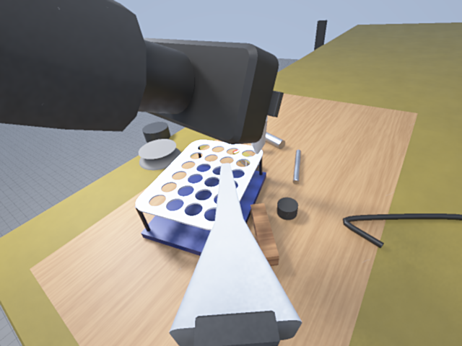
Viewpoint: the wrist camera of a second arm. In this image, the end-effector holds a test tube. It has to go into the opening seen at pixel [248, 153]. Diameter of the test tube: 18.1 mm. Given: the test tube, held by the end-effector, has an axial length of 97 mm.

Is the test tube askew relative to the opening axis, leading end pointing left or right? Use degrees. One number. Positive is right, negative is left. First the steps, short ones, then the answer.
Leading end at [257, 153]
10 mm back along its center line: [257, 146]
If it were straight, that would be at [256, 146]
The difference has a component of 0.6 px right
At about 0.8 px/mm, that's 0.6 / 0.8 = 0.7 mm
Its top leans asin(0.7 / 10) = 4° that way, so its leading end points left
Final answer: -4
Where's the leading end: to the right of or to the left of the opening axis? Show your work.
Leading end at [257, 153], opening at [248, 153]
Gap along the axis ≈ 6.7 mm
Pushed straight in, it lands at [257, 157]
Its miss has a component of 8.4 px right
Scale that way ≈ 0.76 px/mm
Offset = 8.4 / 0.76 = 11.1 mm
Final answer: right
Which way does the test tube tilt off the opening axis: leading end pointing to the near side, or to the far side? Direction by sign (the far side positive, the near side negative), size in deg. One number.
4
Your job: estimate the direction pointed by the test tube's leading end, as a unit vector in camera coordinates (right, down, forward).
[0.02, 0.75, 0.67]
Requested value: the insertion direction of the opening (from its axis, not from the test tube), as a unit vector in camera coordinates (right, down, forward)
[0.09, 0.79, 0.61]
